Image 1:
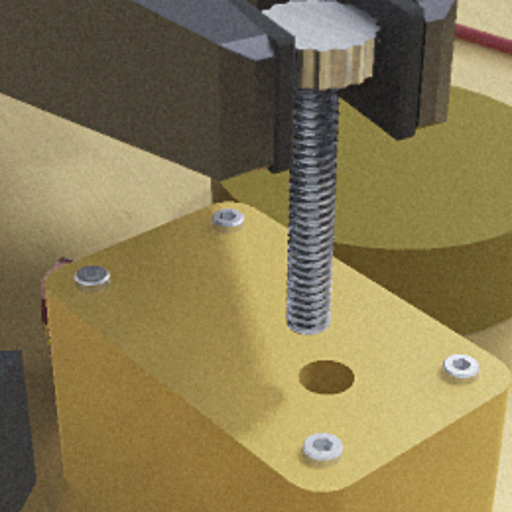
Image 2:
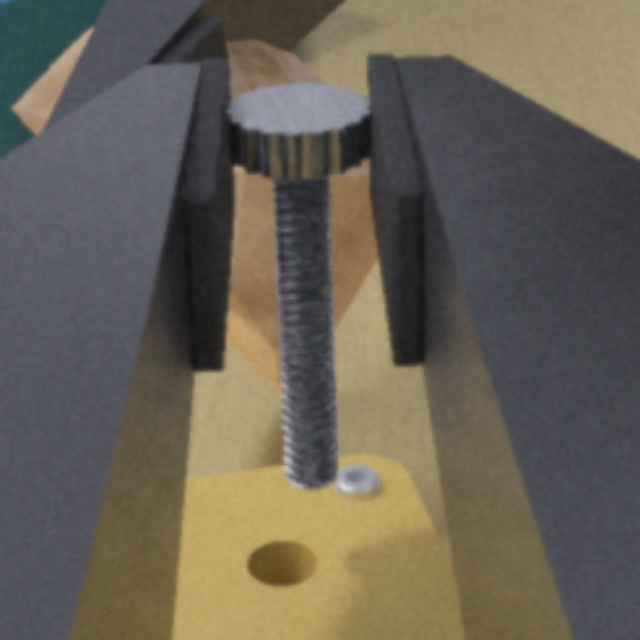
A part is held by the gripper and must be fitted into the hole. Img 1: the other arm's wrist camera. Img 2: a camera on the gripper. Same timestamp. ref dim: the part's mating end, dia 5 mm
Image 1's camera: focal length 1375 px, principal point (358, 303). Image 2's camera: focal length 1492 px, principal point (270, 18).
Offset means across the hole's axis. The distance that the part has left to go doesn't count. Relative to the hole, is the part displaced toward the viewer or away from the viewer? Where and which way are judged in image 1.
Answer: Toward the viewer

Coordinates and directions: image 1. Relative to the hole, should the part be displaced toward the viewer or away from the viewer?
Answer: Away from the viewer

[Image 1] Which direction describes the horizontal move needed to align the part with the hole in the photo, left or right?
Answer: Right

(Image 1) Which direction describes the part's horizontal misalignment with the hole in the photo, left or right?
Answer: Left
